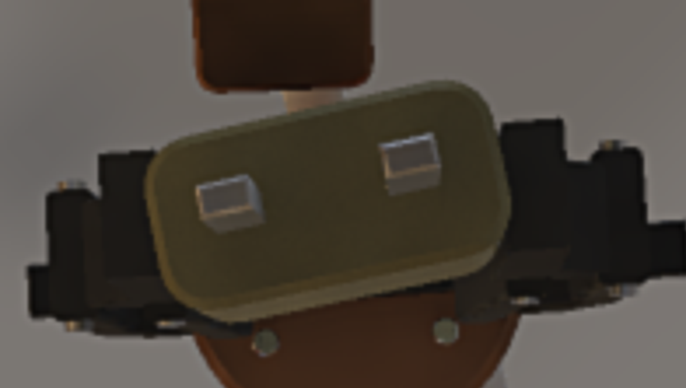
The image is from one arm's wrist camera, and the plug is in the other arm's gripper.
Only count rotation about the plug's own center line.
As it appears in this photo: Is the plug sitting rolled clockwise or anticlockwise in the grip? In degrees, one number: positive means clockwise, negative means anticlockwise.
-8
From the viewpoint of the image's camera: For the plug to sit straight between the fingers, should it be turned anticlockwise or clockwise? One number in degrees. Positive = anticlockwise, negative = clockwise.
-8
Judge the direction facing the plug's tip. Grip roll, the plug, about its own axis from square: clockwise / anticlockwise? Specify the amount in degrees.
Anticlockwise, 8 degrees
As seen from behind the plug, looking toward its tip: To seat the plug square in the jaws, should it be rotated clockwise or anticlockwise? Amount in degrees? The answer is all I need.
Anticlockwise, 8 degrees
